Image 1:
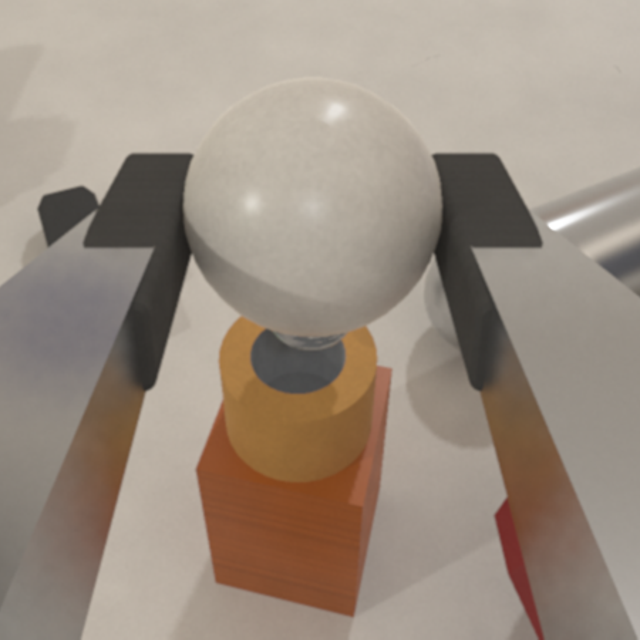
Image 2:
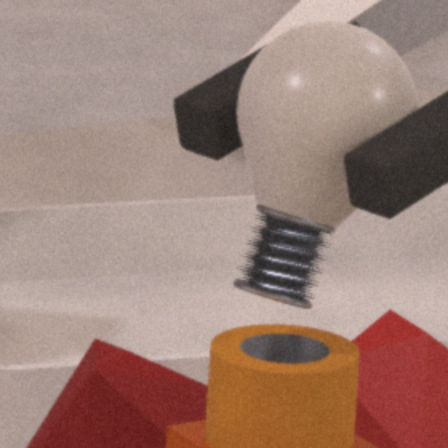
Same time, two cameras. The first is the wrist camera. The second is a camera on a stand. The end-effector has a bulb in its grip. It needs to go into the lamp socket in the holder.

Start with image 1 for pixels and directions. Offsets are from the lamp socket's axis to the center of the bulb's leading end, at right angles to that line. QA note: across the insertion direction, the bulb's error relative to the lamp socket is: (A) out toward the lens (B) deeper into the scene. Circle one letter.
B

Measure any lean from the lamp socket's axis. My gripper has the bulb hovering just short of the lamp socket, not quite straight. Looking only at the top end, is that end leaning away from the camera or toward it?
Toward the camera.

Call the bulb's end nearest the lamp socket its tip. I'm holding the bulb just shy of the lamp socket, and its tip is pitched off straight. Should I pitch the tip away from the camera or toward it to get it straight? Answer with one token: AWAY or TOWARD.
TOWARD

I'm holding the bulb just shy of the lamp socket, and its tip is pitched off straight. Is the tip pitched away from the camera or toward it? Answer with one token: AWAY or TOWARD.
AWAY

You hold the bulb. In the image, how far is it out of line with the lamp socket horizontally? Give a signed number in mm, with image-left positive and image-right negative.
-2.0 mm

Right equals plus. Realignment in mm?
-2.0 mm
